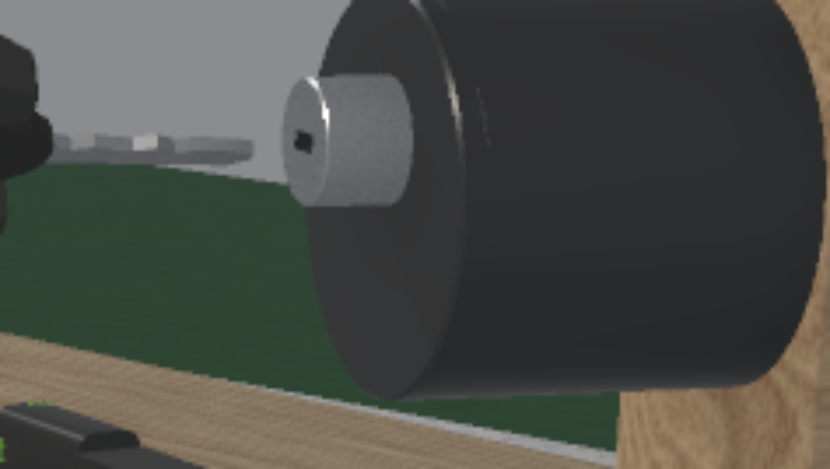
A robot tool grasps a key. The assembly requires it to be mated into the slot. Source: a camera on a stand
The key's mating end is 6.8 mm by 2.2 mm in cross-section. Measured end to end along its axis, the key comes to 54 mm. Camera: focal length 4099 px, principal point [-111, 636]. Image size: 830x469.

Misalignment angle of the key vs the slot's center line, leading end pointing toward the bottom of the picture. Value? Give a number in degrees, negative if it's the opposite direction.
+2

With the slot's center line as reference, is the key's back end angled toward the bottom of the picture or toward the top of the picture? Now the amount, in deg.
Up, 2°

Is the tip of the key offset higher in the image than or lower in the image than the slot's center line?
Lower

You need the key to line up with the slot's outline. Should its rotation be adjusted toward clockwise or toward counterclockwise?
It should be adjusted toward clockwise.

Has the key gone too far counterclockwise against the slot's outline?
Yes

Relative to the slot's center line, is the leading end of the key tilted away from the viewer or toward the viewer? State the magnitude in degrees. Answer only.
0°

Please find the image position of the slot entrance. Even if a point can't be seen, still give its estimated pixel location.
[303, 141]

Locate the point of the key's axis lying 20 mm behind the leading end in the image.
[126, 148]

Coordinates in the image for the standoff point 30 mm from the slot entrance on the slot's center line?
[115, 145]

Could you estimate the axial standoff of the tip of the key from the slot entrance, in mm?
6.7 mm

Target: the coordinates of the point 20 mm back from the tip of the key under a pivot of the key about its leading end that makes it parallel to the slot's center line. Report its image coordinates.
[126, 153]

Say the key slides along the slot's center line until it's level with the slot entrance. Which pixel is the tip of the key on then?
[292, 149]

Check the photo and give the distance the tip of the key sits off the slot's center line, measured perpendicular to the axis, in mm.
4.9 mm
